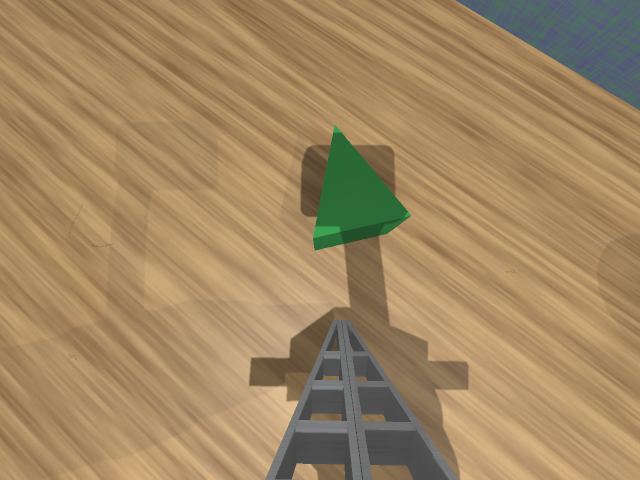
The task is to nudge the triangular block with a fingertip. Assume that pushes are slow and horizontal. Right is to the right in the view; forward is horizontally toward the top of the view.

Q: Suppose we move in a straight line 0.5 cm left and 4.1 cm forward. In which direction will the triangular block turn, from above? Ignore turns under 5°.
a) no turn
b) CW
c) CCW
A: b

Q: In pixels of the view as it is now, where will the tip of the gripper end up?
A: (329, 234)

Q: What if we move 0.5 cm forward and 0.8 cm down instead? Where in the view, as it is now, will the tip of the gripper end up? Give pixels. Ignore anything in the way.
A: (339, 311)
